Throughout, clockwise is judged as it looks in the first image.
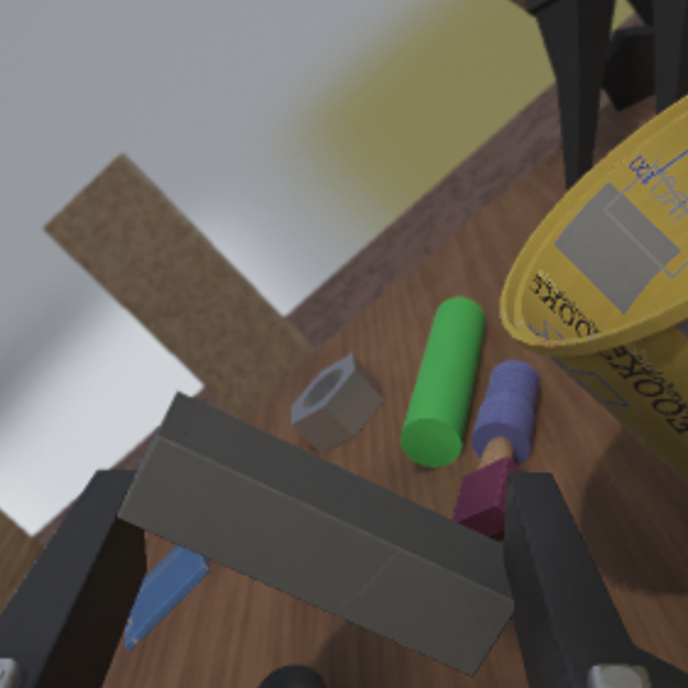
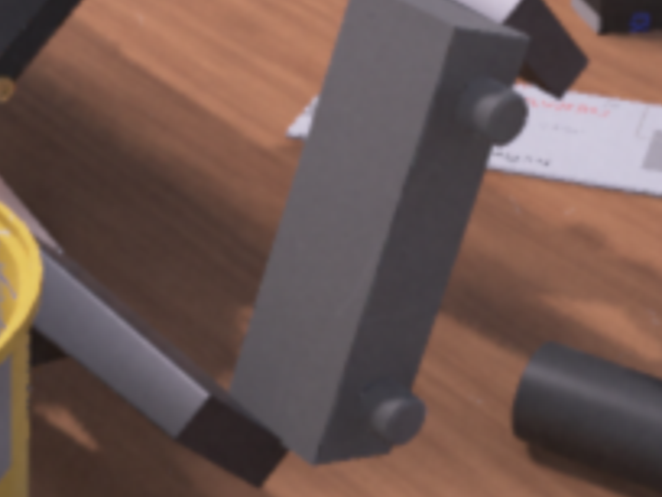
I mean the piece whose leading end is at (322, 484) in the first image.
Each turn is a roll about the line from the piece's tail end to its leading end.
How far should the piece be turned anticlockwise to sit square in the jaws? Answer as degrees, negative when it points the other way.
+28.0
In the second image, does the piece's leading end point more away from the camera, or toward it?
Toward
